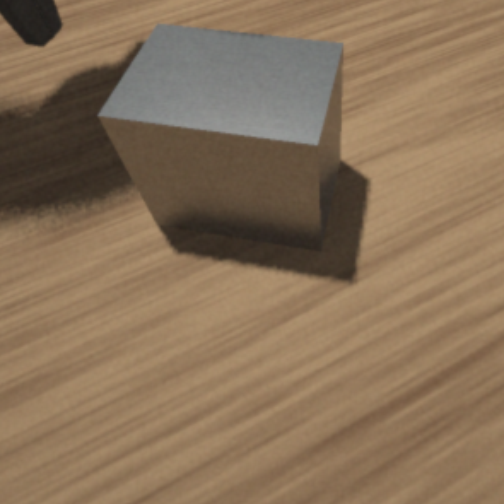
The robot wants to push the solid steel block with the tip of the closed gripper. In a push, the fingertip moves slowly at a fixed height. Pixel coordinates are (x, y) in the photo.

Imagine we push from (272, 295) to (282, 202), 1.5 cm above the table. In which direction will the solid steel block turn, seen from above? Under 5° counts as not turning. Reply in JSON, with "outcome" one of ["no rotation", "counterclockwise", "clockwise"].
{"outcome": "counterclockwise"}
